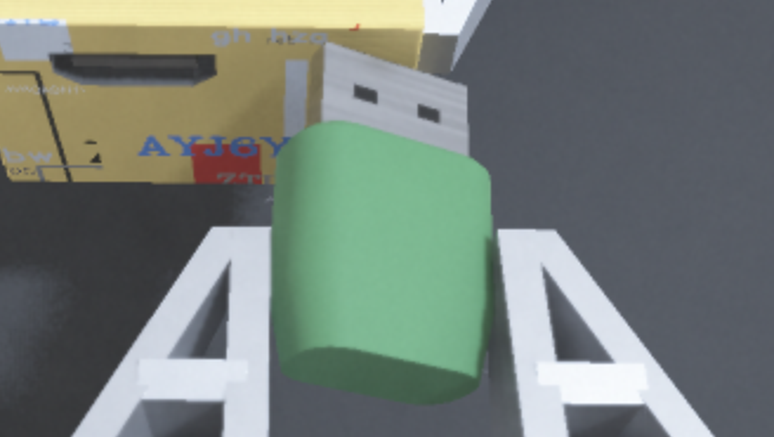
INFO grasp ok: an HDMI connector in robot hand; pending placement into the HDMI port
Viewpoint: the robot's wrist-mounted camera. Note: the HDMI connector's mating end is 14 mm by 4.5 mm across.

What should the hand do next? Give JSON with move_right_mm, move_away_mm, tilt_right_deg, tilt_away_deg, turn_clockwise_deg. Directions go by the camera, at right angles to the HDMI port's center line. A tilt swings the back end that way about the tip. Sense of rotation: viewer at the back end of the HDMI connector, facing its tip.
{"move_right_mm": -22.2, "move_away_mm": 2.5, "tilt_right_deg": 2, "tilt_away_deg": 0, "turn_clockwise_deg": -25}
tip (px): (385, 74)
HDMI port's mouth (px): (134, 70)
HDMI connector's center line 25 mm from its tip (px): (381, 343)
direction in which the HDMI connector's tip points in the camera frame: [0.05, -0.88, 0.48]
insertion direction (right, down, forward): [0.00, -0.88, 0.48]
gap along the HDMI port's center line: 1 mm
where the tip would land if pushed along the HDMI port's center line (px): (384, 61)
